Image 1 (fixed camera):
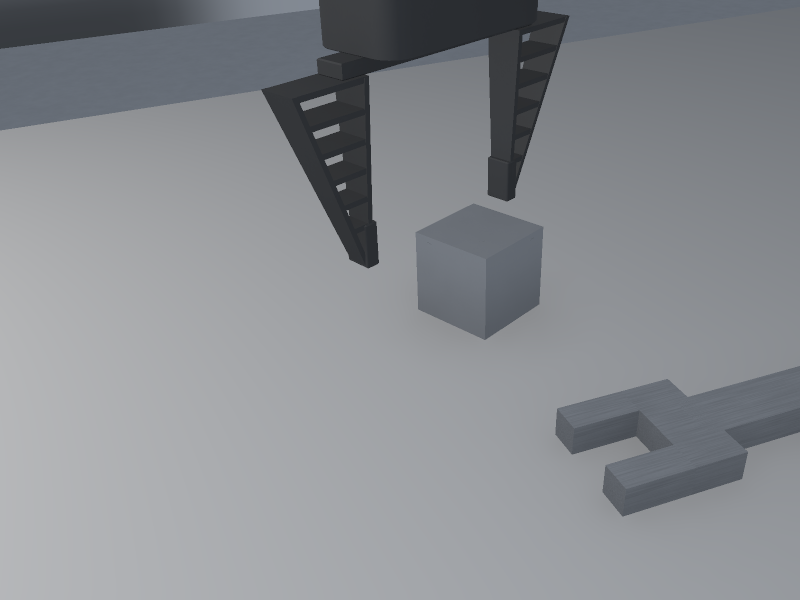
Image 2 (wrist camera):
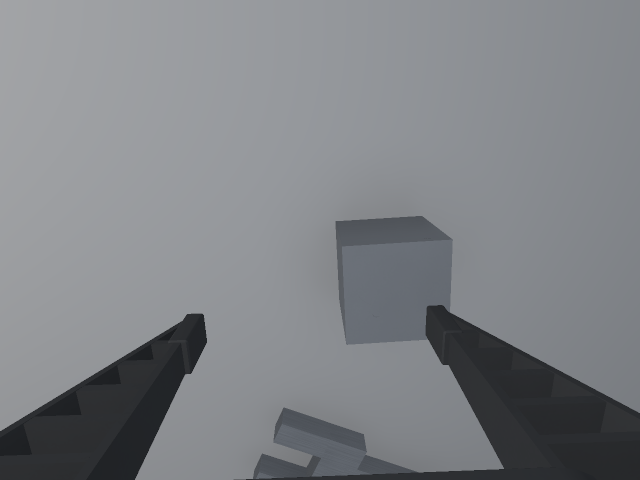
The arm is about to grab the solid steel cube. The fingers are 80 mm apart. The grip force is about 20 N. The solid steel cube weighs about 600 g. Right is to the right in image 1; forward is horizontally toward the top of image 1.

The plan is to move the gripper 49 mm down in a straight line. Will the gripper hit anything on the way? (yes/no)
yes
